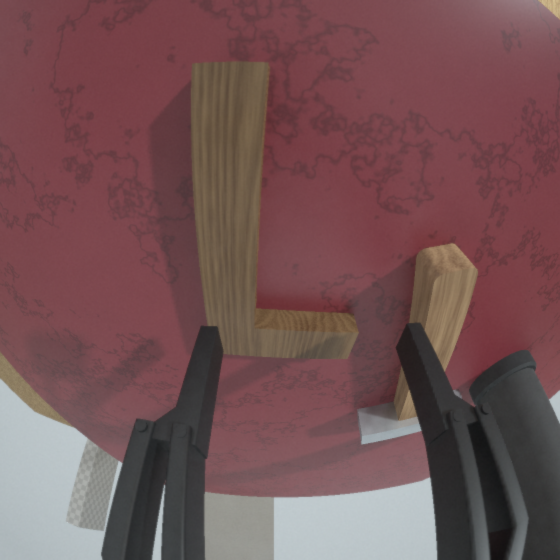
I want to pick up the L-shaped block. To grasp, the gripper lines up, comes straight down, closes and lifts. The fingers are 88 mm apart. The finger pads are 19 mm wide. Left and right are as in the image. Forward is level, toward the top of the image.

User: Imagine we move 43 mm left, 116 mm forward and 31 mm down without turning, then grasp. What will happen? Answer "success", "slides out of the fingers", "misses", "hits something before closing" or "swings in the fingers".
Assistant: success

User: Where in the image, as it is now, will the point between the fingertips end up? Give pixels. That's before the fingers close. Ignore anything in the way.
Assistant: [209, 61]

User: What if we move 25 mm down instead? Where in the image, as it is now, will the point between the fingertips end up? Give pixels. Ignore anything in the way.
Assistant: [310, 303]

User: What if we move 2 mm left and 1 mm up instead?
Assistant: [309, 342]

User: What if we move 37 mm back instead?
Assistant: [308, 380]

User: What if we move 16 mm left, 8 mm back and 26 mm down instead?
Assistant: [280, 313]

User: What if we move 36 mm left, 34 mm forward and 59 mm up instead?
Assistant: [198, 436]
